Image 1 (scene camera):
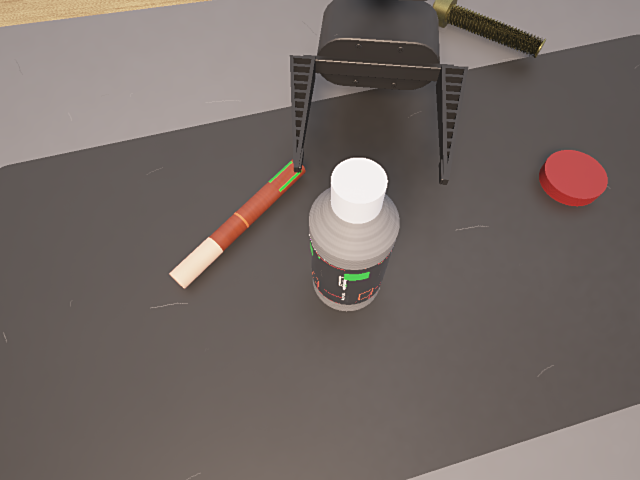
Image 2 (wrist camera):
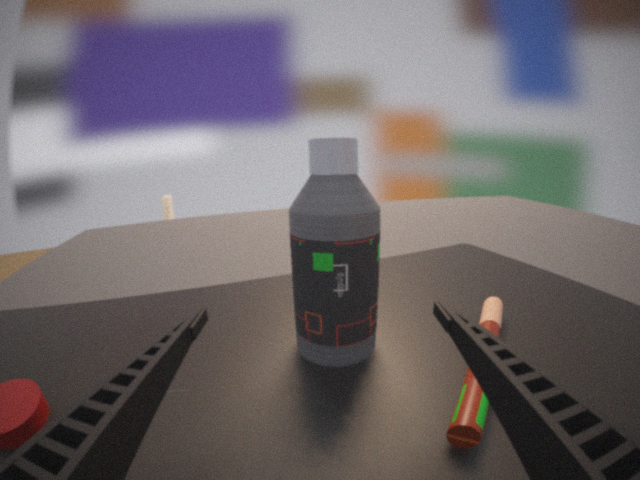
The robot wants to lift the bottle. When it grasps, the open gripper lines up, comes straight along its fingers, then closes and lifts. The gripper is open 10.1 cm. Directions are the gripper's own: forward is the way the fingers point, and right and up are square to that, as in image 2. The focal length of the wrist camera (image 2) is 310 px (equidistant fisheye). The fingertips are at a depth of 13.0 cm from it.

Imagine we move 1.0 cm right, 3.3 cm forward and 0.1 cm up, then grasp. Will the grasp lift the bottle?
No.

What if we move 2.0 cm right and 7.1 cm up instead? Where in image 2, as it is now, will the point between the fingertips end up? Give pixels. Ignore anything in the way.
(367, 139)

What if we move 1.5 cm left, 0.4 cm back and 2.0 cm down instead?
(287, 357)
